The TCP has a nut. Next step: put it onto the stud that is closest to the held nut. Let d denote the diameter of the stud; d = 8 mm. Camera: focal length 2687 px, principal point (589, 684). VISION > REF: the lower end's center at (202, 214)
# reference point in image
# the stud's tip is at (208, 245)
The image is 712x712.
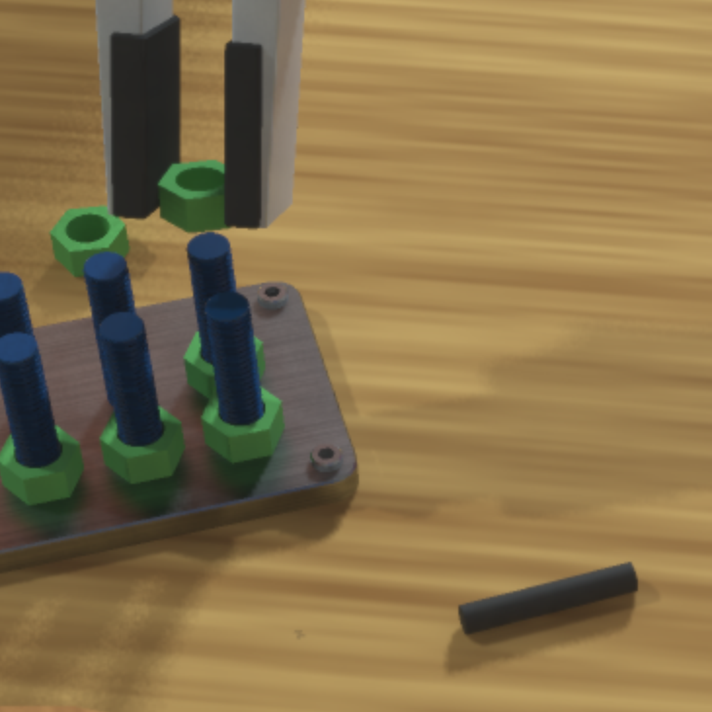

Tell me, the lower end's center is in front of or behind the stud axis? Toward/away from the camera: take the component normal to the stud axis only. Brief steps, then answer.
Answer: Lower end at (202, 214), stud at (208, 245)
Gap along the axis ≈ 9.5 mm
Pushed straight on, it lands at (208, 255)
Its miss has a component of 10.3 px toward the viewer
Scale that way ≈ 3.68 px/mm
Offset = 10.3 / 3.68 = 2.8 mm
Answer: In front
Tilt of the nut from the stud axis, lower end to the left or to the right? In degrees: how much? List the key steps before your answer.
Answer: Lower end at (202, 214)
10 mm back along its center line: (199, 162)
If it were straight, that would be at (196, 168)
The difference has a component of 3.9 px to the right
At about 5.87 px/mm, that's 3.9 / 5.87 = 0.7 mm
Its back end leans asin(0.7 / 10) = 4° that way, so its lower end points to the left
Answer: Left, 4°
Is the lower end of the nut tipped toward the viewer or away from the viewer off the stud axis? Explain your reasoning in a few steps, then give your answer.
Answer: Lower end at (202, 214)
10 mm back along its center line: (199, 162)
If it were straight, that would be at (196, 168)
The difference has a component of 6.4 px away from the viewer
At about 3.68 px/mm, that's 6.4 / 3.68 = 1.7 mm
Its back end leans asin(1.7 / 10) = 10° that way, so its lower end points toward the viewer
Answer: Toward
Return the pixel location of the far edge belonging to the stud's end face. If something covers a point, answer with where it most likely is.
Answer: (206, 231)
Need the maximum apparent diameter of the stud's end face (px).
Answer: 43 px
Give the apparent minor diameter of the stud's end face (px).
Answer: 28 px
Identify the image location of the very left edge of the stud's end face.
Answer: (186, 248)
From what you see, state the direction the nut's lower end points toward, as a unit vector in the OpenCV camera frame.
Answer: [-0.03, 0.78, 0.63]
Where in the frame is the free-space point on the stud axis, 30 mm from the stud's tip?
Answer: (188, 108)
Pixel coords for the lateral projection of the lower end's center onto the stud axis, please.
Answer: (202, 203)
